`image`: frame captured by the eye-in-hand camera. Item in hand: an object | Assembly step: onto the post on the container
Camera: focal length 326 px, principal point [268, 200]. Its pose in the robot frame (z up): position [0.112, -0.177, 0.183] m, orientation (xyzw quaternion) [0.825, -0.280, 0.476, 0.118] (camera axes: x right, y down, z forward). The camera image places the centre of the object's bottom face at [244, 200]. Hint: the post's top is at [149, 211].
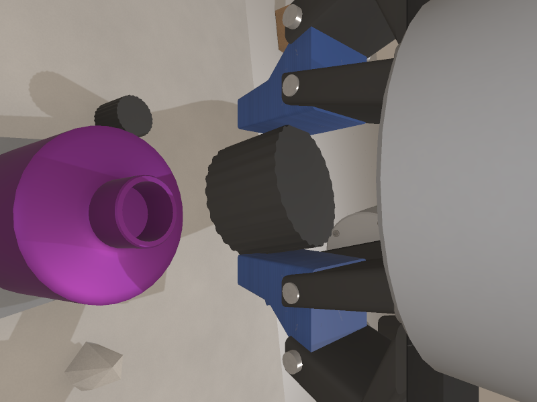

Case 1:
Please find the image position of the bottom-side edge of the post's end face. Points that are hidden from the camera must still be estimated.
[152, 246]
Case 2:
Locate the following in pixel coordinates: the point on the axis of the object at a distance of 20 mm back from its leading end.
[302, 186]
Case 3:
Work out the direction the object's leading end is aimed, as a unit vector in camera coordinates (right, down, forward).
[-0.82, 0.20, 0.53]
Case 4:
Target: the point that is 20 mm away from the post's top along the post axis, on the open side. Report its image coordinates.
[187, 208]
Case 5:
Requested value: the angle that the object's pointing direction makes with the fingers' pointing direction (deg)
19°
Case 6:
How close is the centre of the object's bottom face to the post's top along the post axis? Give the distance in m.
0.0450 m
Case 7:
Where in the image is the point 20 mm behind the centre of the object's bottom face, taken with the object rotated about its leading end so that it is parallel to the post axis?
[304, 195]
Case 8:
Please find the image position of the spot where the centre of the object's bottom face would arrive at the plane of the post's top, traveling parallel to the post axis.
[147, 209]
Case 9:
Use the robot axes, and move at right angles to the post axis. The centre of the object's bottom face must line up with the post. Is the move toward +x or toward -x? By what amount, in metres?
+x, 0.0003 m
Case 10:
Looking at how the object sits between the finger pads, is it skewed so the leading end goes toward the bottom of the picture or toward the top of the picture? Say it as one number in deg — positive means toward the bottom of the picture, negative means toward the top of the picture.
12
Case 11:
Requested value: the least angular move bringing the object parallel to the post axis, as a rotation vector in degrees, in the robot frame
[7, -3, 0]
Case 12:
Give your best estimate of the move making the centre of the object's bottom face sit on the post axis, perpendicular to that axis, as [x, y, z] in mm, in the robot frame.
[0.3, -1.2, 0.0]
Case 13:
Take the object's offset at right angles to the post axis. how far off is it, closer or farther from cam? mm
closer, 0.9 mm
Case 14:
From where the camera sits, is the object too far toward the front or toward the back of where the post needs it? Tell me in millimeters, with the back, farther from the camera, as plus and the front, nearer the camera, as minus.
-0.9 mm
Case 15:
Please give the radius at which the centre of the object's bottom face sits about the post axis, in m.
0.0012 m
